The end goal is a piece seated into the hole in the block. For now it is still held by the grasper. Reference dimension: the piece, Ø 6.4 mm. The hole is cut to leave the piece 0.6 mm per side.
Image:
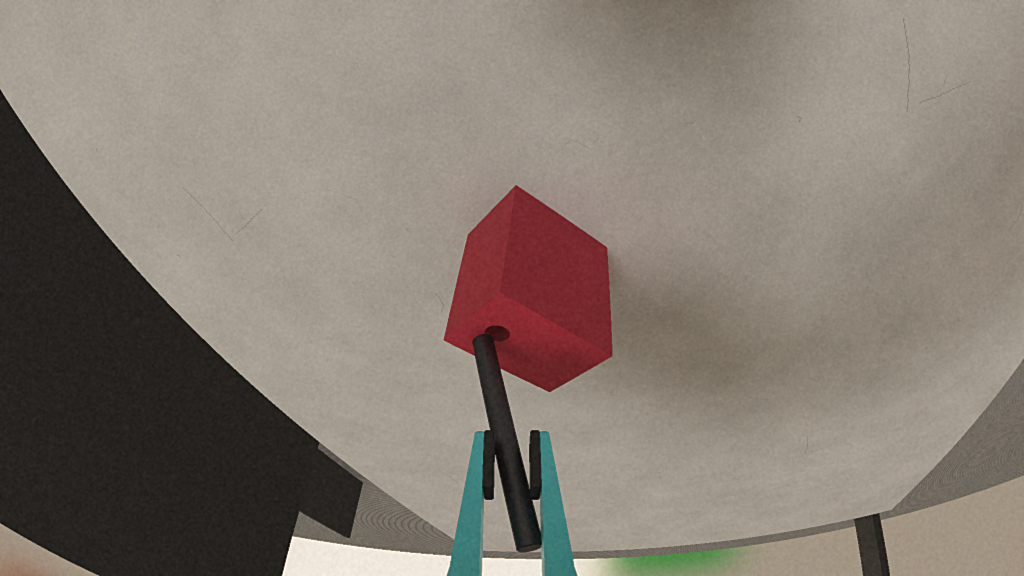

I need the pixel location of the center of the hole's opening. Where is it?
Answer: (497, 333)

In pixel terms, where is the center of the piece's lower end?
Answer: (482, 340)

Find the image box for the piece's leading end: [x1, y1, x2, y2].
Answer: [471, 333, 493, 347]

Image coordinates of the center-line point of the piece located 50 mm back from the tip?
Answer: (518, 500)

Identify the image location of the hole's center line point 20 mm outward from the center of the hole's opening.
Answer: (488, 392)

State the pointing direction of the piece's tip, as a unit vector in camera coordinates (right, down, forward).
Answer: [-0.20, -0.70, 0.69]

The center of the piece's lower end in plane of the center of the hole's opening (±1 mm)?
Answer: yes

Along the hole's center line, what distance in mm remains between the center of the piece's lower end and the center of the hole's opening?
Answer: 1.0 mm

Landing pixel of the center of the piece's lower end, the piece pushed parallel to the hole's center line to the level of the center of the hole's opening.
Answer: (483, 337)

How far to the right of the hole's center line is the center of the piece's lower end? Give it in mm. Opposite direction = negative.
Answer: -3.9

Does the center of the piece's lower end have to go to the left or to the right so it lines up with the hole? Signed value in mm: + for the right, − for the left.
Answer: 3.9

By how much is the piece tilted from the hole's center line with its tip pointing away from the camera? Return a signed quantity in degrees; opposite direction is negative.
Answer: 4

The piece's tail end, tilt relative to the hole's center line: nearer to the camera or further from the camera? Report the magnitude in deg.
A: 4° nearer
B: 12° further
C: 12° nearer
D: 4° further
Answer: A

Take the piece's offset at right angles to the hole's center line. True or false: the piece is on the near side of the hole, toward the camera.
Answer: False

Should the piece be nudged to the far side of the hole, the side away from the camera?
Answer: No

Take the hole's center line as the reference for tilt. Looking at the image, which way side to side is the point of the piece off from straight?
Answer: Left

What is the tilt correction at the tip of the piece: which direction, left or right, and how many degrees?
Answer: Right, 17°

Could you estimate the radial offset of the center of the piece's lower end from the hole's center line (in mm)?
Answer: 4.9 mm
